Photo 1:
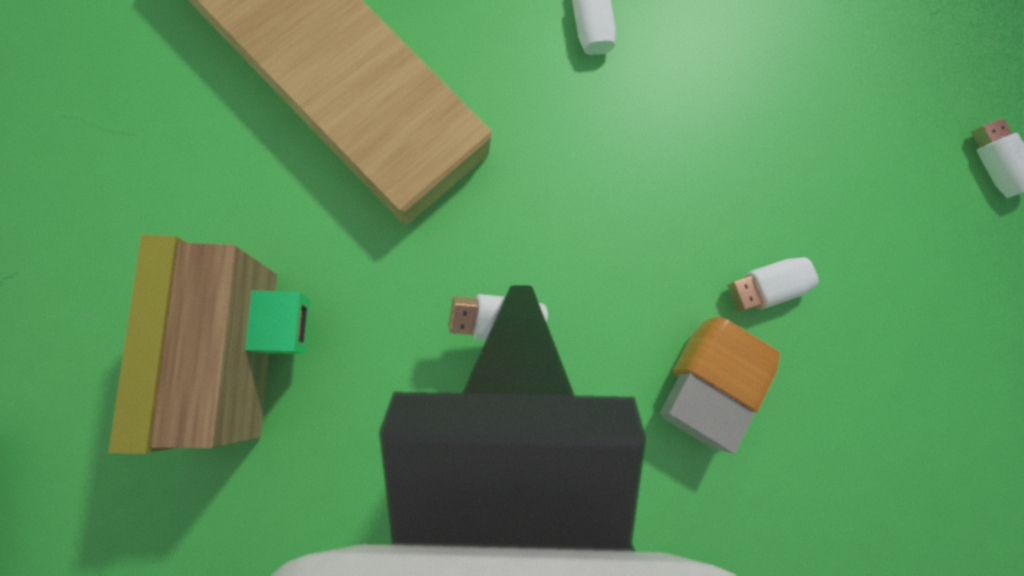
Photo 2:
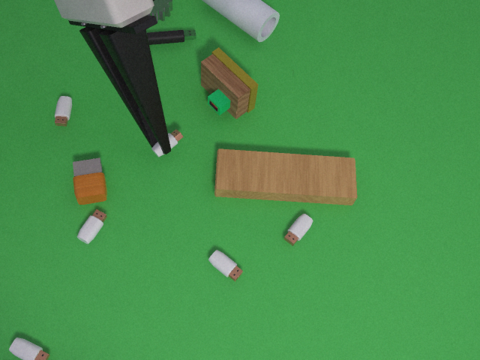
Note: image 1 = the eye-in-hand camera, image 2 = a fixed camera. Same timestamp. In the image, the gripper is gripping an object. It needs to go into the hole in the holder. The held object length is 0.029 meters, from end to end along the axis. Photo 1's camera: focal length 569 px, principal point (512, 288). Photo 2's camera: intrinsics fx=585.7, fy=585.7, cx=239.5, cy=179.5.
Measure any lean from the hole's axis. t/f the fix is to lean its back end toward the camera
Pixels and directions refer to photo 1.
true

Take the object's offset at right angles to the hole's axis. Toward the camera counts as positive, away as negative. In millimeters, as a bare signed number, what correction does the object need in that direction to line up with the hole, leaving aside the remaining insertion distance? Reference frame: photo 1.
-3

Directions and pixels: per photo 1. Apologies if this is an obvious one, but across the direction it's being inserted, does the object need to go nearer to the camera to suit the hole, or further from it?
further

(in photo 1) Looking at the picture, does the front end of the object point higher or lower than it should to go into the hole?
higher

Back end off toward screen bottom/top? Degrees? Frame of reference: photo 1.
Toward screen bottom, 3°

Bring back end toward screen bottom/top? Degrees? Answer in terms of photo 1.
Toward screen top, 3°

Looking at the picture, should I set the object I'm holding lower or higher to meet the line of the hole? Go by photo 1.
lower
